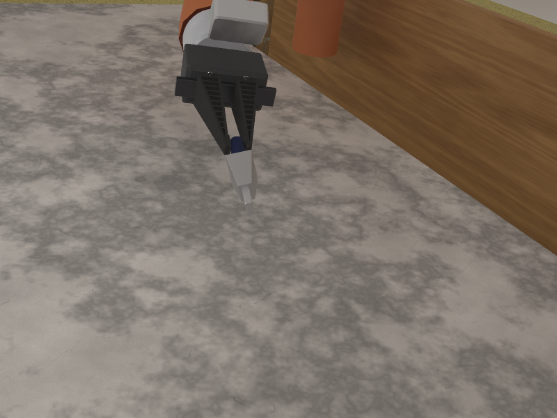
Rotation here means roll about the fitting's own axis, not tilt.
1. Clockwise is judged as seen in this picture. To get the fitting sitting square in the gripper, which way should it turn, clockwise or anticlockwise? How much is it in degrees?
Clockwise, 21 degrees
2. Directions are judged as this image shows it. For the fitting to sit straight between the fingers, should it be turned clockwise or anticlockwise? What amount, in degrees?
Clockwise, 21 degrees
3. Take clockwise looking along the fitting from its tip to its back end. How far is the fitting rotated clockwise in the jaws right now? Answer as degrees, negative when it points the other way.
-21
